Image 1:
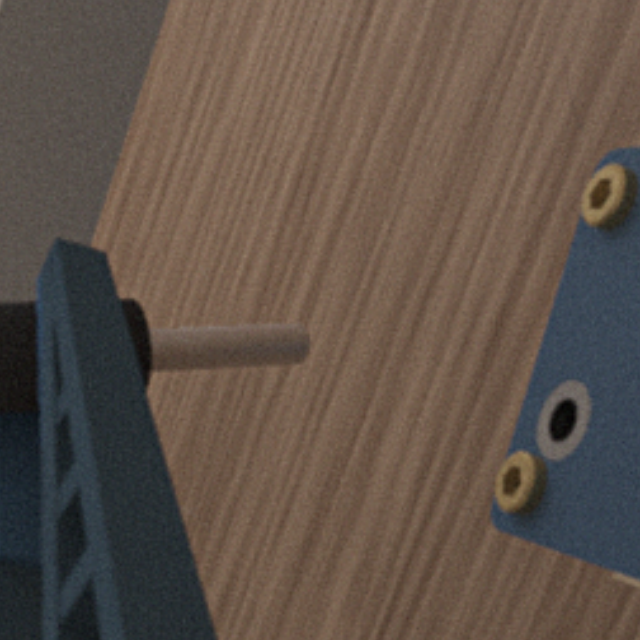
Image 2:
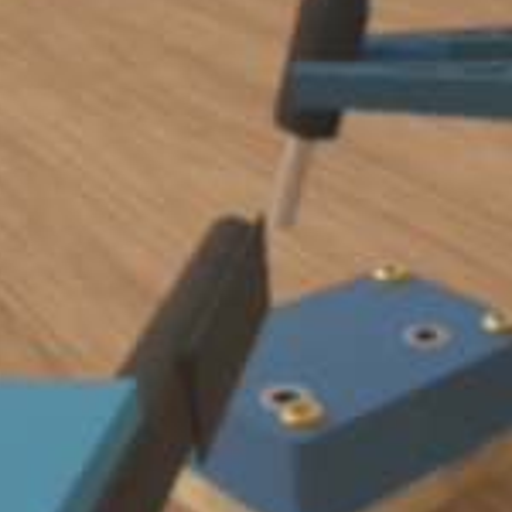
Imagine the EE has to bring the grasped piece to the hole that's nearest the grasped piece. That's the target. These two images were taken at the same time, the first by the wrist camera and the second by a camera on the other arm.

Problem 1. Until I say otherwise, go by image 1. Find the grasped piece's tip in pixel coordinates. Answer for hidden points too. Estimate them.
[303, 343]

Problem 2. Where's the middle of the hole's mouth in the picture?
[563, 420]

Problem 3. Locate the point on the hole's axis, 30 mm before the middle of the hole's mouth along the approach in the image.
[305, 345]

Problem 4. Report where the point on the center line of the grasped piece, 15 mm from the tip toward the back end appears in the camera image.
[161, 350]

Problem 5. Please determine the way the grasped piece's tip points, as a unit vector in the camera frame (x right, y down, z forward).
[0.95, -0.08, 0.31]

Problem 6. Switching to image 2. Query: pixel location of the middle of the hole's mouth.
[285, 397]

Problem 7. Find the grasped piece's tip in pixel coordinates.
[280, 225]

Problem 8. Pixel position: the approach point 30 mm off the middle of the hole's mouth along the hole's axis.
[277, 230]

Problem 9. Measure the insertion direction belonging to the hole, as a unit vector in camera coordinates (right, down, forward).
[-0.05, 0.89, 0.45]

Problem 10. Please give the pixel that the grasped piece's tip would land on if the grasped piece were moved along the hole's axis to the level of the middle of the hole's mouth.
[288, 395]

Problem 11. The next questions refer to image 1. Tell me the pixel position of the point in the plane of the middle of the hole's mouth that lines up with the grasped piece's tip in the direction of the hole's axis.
[567, 420]

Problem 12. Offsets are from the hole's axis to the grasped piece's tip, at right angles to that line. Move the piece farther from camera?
Yes

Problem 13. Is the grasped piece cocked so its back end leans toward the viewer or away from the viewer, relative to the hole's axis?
Toward

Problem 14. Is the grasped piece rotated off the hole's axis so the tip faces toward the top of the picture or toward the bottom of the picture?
Up

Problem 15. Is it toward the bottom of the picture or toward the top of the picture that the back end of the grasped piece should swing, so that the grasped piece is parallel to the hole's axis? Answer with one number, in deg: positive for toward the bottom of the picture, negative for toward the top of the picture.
-17
